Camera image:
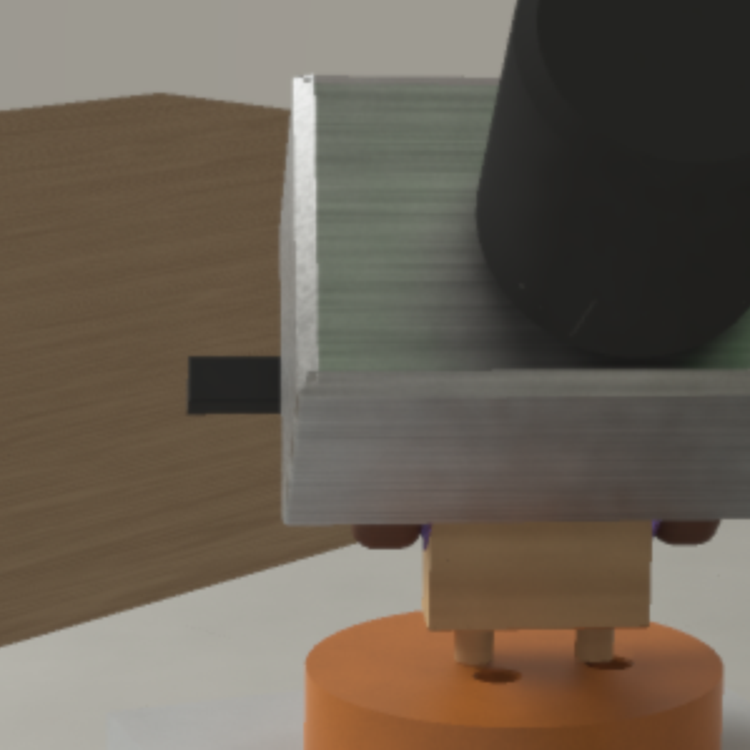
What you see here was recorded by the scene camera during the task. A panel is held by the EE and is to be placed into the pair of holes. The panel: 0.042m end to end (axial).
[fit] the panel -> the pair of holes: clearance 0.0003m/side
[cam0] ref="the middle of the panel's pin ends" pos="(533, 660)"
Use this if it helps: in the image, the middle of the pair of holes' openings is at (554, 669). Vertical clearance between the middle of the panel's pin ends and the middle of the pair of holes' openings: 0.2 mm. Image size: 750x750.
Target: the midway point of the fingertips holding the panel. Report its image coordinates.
(535, 525)

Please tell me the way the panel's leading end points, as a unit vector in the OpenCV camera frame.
[-0.03, 0.99, 0.11]

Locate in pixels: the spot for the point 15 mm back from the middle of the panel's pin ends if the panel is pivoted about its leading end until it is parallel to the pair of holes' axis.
(535, 583)

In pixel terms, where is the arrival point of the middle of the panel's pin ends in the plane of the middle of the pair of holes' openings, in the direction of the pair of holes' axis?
(533, 661)

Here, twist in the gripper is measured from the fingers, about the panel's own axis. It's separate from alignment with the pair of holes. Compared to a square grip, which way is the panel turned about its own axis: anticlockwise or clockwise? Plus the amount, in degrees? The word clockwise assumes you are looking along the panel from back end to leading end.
0 degrees

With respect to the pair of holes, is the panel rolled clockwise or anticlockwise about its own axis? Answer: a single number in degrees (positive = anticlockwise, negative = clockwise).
-17

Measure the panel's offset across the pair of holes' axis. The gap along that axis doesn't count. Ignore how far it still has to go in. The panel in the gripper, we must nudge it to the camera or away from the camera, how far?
To the camera, 5.1 mm.

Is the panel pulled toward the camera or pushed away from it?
pushed

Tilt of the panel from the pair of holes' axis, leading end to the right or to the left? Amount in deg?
0 degrees

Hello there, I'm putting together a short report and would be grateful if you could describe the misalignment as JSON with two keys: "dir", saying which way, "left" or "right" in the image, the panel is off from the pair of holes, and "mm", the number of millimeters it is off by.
{"dir": "left", "mm": 3.9}

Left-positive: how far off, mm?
3.9 mm
